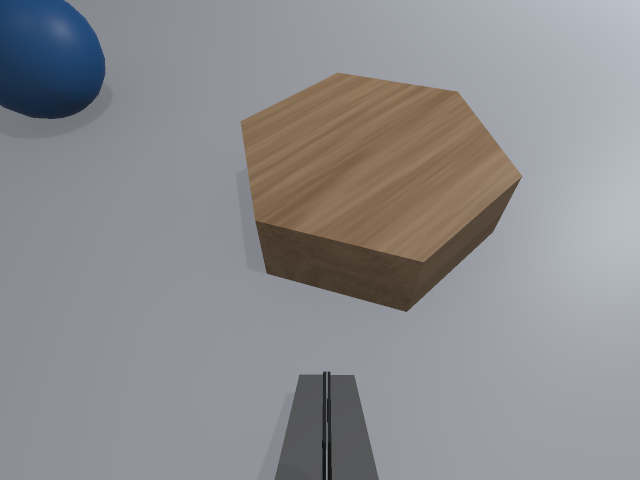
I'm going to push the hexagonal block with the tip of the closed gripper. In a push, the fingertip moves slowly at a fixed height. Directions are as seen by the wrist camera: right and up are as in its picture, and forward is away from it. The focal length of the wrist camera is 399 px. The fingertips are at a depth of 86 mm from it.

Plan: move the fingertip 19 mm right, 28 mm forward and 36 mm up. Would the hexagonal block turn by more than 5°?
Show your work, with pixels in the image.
The push goes from [326, 392] to [393, 227].
In the image, it goes mostly up.
The center of mass is at [367, 177].
The push's line passes right of the center of mass.
Pushing up, right of the center of mass, turns it counterclockwise.
Answer: Yes.
